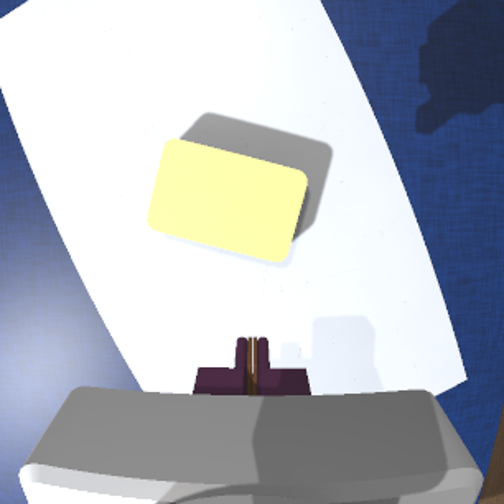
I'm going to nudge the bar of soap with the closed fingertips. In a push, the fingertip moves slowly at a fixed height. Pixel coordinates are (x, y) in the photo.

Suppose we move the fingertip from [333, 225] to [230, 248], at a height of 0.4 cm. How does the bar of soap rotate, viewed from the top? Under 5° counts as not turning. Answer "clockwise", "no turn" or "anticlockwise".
clockwise
